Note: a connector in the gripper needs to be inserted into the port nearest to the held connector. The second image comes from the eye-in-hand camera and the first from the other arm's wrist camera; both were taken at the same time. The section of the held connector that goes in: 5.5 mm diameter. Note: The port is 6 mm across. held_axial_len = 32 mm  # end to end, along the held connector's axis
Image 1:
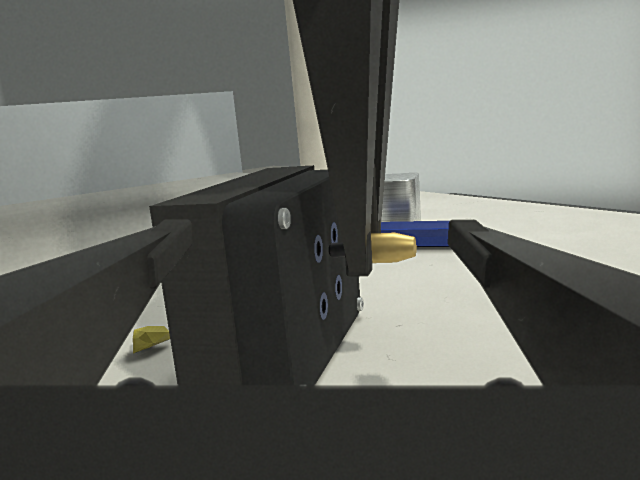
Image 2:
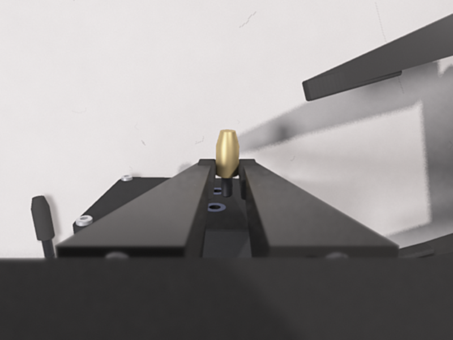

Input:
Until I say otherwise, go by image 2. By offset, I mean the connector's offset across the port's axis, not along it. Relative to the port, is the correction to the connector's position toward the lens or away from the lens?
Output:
Away from the lens

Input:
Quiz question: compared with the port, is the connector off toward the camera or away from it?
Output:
Toward it

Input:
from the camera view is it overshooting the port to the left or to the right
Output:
to the right

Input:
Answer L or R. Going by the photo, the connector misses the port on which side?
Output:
R

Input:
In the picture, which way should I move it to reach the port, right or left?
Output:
left

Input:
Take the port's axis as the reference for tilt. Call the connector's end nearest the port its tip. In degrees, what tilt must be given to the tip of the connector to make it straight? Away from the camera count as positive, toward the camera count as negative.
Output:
-2°

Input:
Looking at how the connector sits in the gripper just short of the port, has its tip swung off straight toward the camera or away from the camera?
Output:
Its tip has swung 2° away from the camera.

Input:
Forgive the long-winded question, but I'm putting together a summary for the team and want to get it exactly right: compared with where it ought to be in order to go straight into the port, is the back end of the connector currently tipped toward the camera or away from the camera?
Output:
Toward
